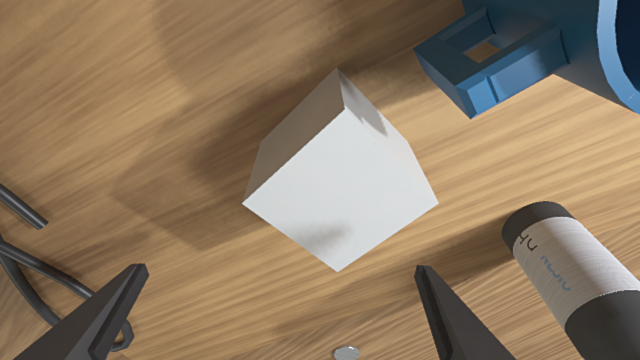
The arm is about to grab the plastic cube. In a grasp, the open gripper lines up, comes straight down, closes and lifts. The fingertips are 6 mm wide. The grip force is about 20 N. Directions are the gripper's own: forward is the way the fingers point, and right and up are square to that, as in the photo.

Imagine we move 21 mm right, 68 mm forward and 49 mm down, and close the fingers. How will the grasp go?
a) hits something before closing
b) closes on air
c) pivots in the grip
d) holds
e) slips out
b
